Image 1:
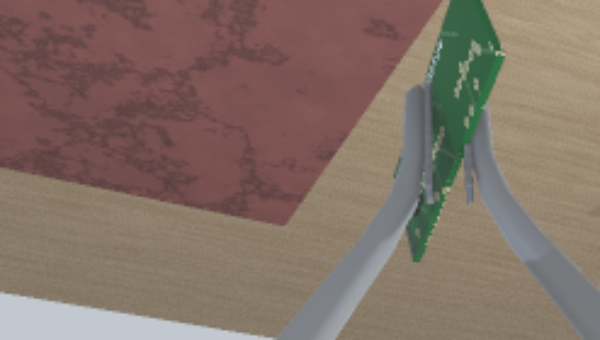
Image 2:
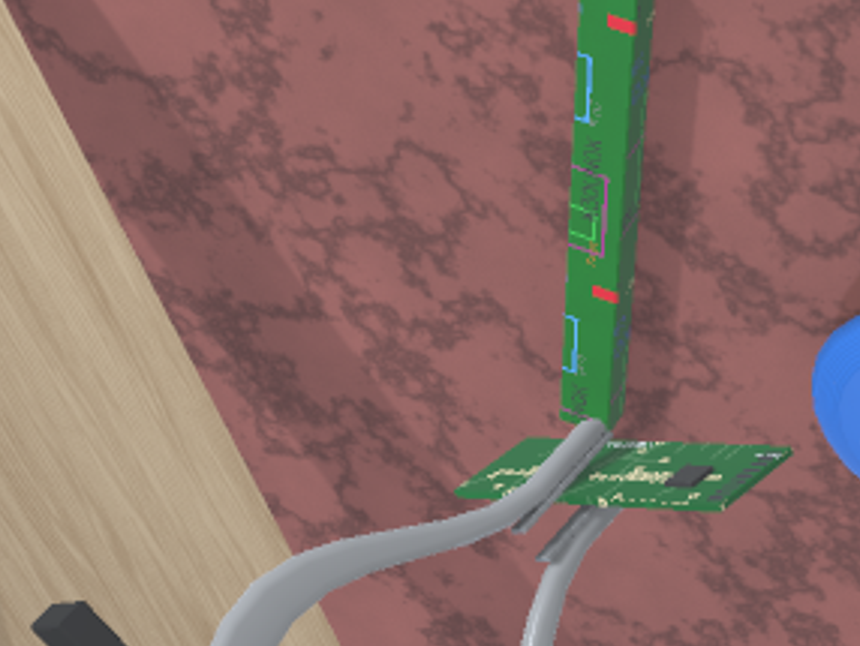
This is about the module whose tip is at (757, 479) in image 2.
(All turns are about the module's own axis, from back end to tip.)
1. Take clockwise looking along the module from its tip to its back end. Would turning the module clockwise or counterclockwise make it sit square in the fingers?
counterclockwise
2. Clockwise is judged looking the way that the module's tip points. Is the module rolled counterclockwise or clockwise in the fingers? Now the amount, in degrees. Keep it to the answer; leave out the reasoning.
counterclockwise, 14°
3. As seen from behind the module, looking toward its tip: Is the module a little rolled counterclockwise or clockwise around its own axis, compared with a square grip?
counterclockwise
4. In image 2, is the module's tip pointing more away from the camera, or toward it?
toward
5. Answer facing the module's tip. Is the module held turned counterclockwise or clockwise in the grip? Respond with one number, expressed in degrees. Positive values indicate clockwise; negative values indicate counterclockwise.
14
